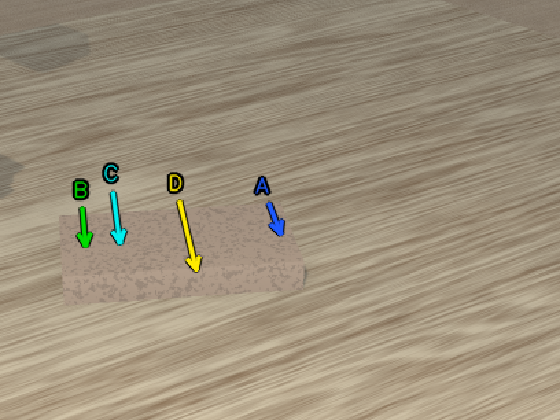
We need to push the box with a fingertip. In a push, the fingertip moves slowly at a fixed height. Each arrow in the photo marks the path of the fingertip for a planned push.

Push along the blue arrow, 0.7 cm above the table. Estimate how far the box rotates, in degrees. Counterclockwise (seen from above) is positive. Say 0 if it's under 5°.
-18

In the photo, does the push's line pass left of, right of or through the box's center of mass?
Right of it

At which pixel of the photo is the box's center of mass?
[177, 251]

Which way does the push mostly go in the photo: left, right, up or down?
down

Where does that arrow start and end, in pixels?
From [269, 204] to [280, 233]
